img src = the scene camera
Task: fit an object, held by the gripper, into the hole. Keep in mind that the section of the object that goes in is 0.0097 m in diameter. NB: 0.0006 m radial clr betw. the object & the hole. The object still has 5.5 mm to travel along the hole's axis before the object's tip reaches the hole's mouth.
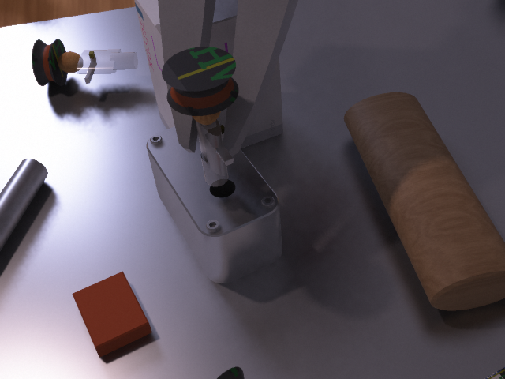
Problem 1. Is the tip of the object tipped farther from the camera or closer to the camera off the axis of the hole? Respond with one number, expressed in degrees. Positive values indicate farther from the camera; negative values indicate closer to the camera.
0
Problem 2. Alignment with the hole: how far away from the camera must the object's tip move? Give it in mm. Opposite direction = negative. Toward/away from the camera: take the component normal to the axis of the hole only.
-1
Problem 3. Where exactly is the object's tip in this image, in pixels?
[216, 178]
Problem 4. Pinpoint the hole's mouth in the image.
[222, 188]
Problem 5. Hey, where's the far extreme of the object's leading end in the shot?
[215, 171]
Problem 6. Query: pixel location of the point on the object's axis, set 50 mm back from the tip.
[200, 80]
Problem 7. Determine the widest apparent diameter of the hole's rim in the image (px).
26 px
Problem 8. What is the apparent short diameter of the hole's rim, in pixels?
18 px
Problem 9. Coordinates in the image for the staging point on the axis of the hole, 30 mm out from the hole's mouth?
[214, 134]
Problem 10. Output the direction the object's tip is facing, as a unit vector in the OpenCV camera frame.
[0.08, 0.69, 0.72]
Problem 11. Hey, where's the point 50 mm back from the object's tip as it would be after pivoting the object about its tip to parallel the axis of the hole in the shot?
[201, 80]
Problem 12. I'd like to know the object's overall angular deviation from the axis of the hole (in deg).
0 degrees
